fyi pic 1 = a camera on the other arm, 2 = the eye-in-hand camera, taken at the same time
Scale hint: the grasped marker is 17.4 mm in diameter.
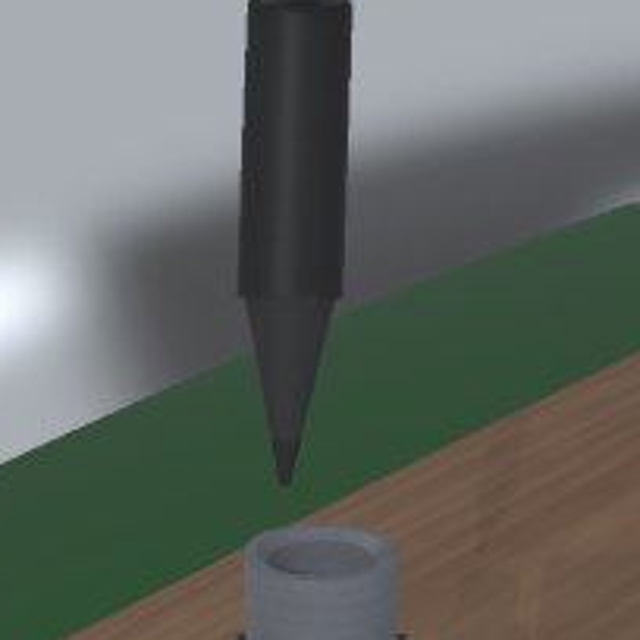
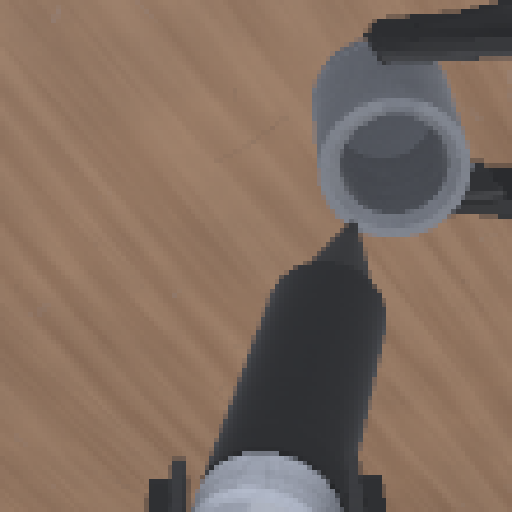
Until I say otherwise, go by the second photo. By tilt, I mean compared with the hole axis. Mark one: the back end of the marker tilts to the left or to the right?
left

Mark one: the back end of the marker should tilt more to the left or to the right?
right

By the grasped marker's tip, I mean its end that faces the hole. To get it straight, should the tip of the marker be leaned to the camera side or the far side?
Lean it 3° to the camera side.

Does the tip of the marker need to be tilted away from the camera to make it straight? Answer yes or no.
no

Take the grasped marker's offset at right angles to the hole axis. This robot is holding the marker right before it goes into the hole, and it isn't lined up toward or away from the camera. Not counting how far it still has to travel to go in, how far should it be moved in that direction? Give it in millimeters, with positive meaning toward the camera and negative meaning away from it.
+4.8 mm

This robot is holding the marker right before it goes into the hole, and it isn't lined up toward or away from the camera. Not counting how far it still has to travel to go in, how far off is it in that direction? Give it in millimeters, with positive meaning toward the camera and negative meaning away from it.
-4.8 mm

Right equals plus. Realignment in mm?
8.3 mm

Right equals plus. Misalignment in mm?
-8.3 mm

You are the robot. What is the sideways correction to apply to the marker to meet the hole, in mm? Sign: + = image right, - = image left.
+8.3 mm
